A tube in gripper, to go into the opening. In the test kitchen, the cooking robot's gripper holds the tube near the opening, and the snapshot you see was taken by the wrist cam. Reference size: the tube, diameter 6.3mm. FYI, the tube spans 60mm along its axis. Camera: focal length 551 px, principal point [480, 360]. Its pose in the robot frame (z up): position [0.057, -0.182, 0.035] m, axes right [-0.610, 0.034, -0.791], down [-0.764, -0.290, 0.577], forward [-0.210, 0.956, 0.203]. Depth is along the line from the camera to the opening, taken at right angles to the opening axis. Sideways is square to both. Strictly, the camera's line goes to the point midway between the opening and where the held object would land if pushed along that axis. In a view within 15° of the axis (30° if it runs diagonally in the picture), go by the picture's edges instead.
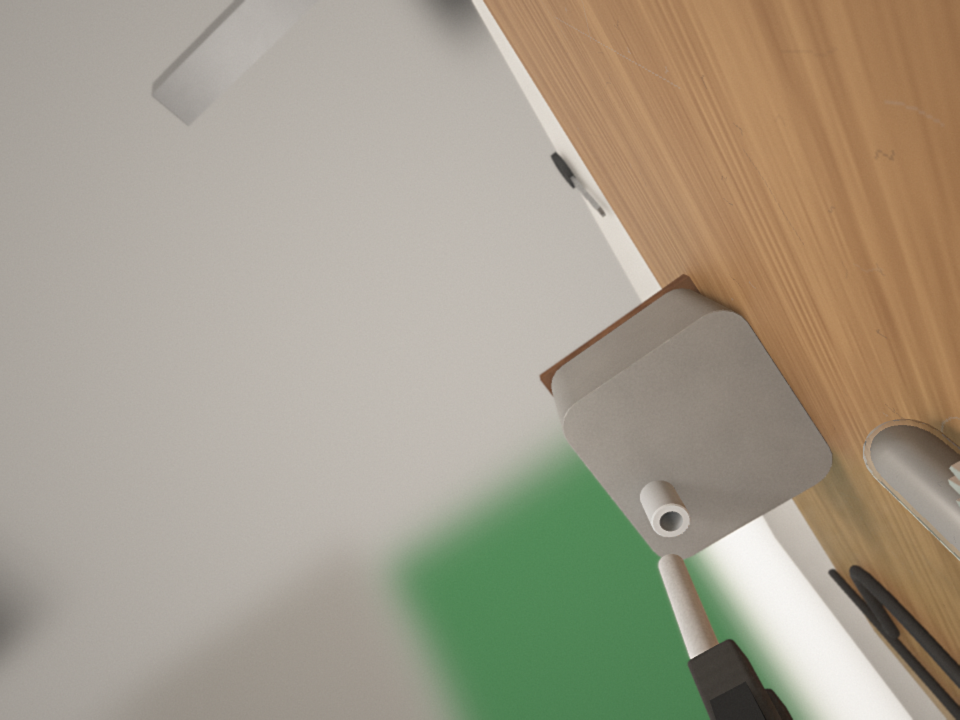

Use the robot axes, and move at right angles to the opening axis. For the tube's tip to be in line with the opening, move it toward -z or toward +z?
-z
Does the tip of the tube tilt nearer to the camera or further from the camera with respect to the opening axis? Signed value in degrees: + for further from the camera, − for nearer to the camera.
+3
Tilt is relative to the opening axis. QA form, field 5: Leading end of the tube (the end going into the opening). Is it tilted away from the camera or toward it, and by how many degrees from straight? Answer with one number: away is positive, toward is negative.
3°
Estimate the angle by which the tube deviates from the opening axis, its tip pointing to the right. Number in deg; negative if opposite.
+2
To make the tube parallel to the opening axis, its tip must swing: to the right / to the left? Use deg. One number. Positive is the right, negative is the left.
-2
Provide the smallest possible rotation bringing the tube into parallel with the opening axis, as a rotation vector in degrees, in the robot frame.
[2, 0, -3]
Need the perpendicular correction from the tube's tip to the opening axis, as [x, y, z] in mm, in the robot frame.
[-5.4, 0.0, -4.2]
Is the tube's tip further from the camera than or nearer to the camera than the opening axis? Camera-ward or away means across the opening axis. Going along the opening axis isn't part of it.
Nearer
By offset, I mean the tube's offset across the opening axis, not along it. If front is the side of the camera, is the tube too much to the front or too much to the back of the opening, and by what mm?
Too much to the front, 4.6 mm.
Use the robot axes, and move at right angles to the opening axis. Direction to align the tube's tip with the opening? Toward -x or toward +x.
-x
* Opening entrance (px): [671, 521]
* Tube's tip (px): [671, 565]
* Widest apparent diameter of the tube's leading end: 26 px
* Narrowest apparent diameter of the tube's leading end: 22 px
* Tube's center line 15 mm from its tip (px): [687, 606]
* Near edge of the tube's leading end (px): [666, 554]
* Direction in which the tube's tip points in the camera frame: [0.09, -0.26, 0.96]
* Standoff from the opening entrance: 22.0 mm
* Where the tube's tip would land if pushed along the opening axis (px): [648, 515]
